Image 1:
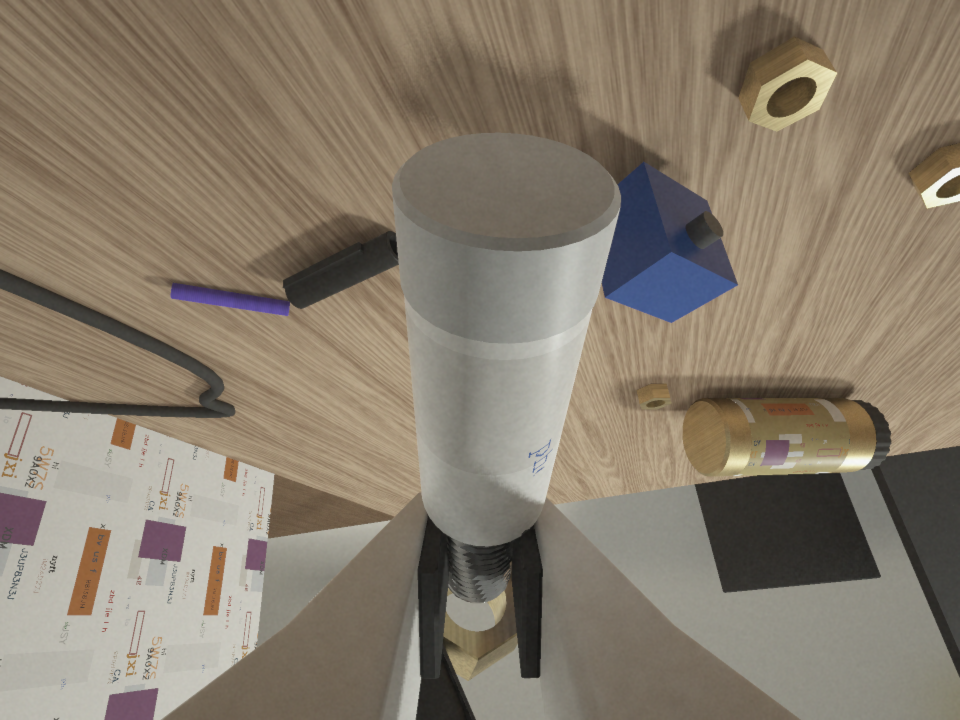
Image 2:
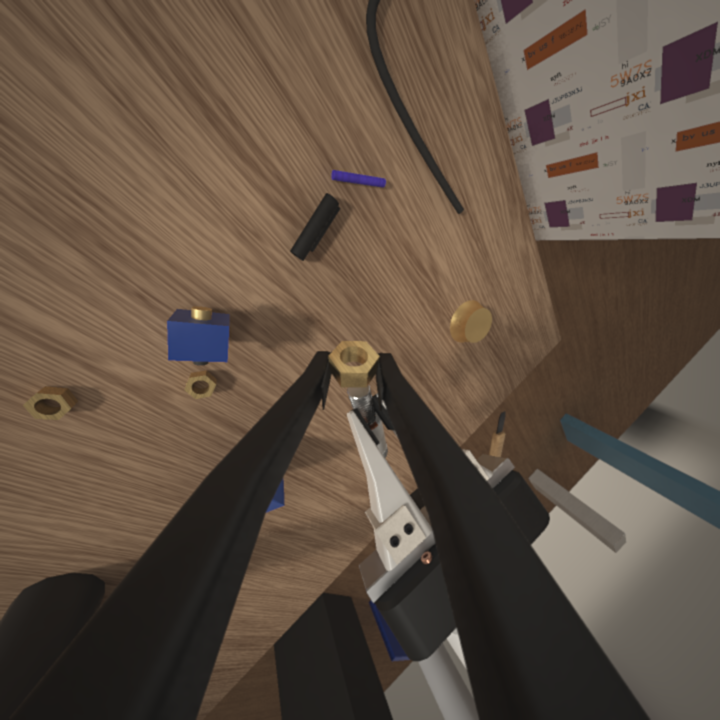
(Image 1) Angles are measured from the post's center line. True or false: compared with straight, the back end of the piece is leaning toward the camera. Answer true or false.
true

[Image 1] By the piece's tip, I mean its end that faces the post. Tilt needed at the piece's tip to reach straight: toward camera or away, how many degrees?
Toward, 7°

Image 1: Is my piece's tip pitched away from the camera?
Yes.

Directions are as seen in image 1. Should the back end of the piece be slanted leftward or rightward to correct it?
It should be slanted rightward.

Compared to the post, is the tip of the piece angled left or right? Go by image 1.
Right.

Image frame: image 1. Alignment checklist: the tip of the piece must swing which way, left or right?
left
